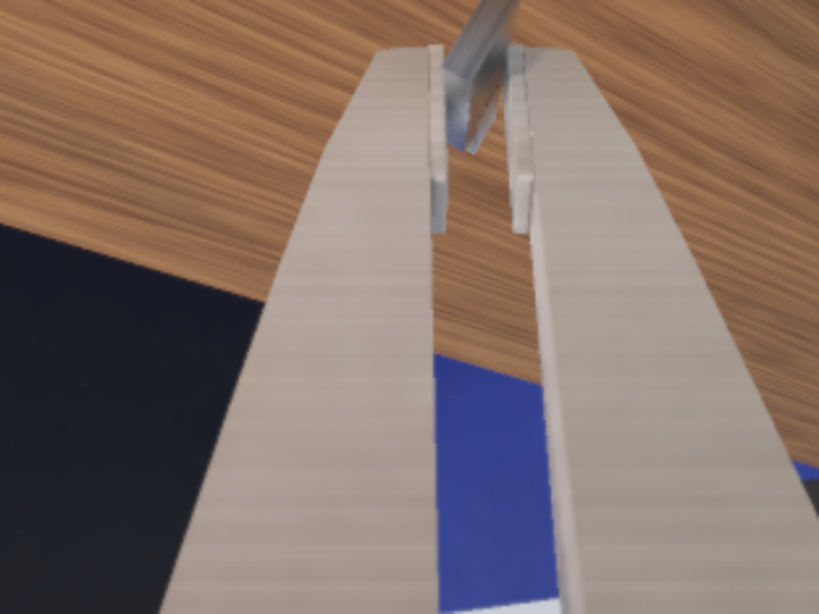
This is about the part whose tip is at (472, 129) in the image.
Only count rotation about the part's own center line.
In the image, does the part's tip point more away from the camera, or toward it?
Away
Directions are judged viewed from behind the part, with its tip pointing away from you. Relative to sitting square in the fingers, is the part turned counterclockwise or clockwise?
Clockwise
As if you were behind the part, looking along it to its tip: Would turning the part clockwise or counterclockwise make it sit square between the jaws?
Counterclockwise
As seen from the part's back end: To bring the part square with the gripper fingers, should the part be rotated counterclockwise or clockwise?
Counterclockwise
